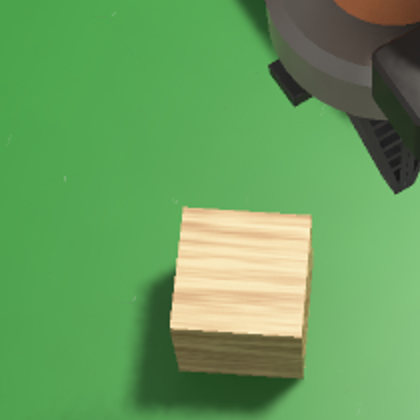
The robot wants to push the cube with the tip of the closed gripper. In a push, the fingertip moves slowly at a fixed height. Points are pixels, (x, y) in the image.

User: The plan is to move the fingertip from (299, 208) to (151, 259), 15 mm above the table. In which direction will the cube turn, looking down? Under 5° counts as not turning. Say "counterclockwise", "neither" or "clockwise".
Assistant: counterclockwise

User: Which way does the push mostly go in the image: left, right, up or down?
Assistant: left
